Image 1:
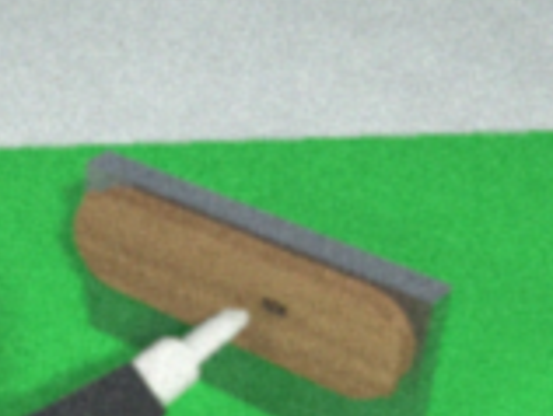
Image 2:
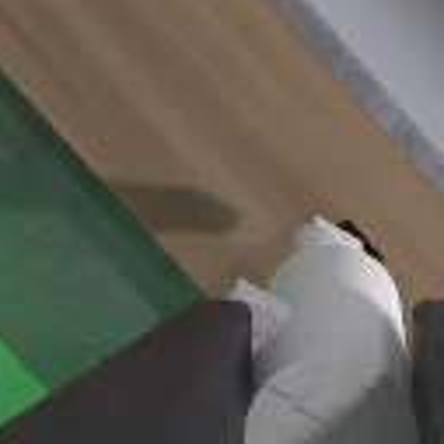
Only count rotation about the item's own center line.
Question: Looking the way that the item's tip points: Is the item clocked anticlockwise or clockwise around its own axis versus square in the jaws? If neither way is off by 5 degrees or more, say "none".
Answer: clockwise
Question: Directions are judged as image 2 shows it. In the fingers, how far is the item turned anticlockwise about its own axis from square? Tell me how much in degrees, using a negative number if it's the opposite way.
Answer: -31
